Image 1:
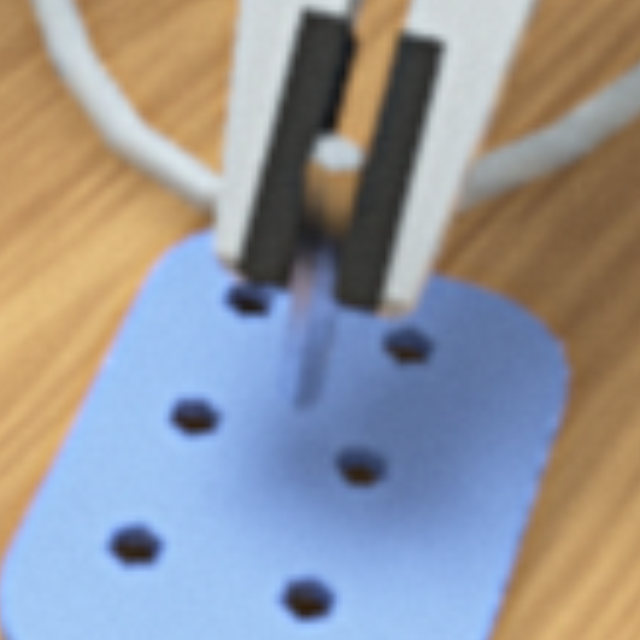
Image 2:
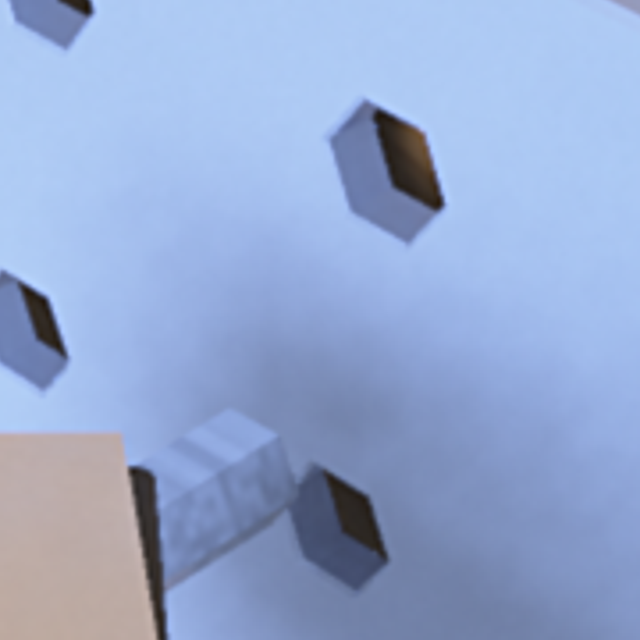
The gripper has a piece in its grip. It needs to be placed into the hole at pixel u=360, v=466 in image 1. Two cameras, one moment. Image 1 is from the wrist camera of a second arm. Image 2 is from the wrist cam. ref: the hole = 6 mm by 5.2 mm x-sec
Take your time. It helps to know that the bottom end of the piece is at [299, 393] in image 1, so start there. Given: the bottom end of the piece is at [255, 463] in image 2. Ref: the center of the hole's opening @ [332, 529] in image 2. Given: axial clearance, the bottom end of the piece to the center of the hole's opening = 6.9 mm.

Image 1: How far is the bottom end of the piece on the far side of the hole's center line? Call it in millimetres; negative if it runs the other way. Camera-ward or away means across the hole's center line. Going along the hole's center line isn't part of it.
2.0
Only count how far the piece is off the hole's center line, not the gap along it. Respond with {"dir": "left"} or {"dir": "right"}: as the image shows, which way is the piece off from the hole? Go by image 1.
{"dir": "left"}
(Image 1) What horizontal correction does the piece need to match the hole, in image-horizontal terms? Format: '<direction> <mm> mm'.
right 7.5 mm
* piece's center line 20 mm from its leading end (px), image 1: [322, 250]
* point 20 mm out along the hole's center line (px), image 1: [387, 329]
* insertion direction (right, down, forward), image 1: [-0.04, 0.63, 0.77]
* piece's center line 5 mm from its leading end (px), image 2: [170, 516]
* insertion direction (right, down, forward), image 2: [0.72, -0.46, 0.52]
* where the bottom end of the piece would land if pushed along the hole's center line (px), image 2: [368, 393]
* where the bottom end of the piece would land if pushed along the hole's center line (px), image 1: [291, 439]
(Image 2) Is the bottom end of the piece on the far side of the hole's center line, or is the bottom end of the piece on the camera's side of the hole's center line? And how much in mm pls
6.7 mm to the camera's side
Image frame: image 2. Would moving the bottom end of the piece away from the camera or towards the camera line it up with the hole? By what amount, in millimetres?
6.7 mm away
